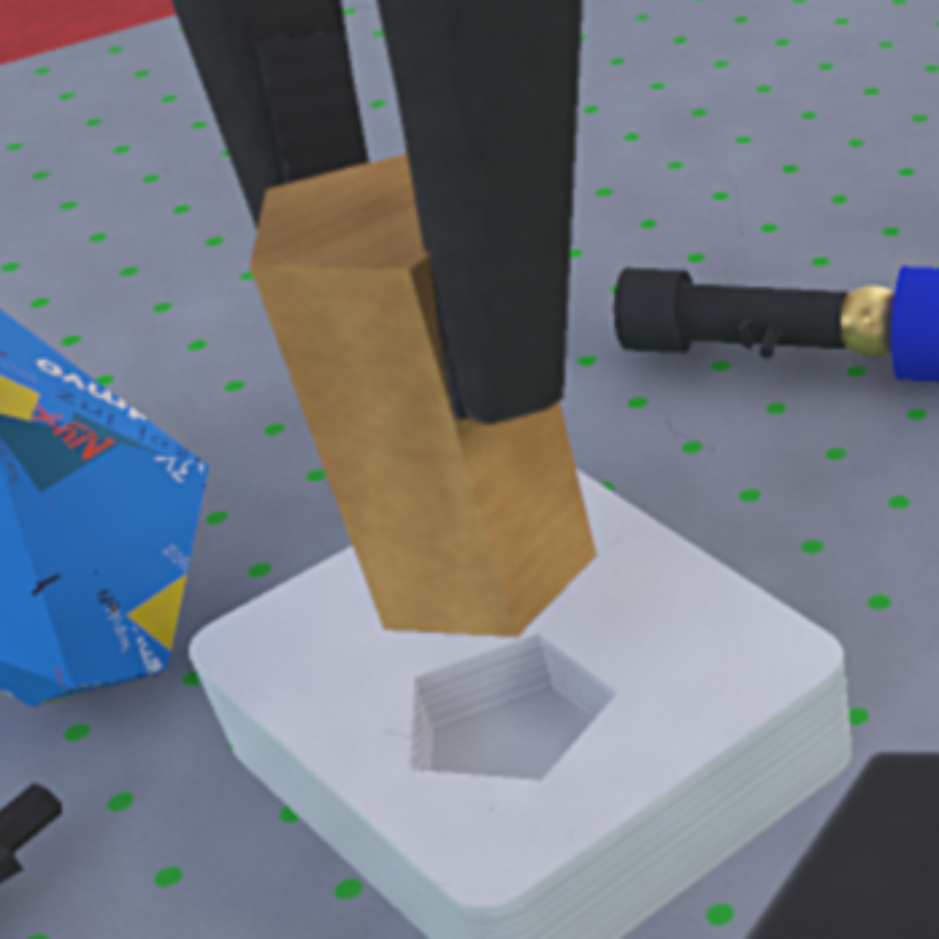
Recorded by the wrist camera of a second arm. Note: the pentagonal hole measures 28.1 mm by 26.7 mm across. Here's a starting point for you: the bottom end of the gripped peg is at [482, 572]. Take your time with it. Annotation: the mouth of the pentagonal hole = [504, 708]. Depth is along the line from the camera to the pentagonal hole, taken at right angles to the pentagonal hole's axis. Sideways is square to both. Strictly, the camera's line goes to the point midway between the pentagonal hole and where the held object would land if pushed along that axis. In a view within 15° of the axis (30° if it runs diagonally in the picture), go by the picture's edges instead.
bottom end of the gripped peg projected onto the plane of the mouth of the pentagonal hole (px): [525, 727]
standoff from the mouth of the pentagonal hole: 26.2 mm

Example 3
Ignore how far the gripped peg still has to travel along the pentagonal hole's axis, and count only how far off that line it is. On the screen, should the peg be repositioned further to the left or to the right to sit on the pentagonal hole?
It should be repositioned further to the left.

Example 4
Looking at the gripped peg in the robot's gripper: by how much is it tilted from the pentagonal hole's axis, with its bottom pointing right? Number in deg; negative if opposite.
0.9

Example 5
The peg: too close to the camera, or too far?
Too close

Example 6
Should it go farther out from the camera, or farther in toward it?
Farther out from the camera, 4.6 mm.

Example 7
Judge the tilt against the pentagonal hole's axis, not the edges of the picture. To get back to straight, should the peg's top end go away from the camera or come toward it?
Toward
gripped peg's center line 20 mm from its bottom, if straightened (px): [442, 434]
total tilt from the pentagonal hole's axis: 1.9°
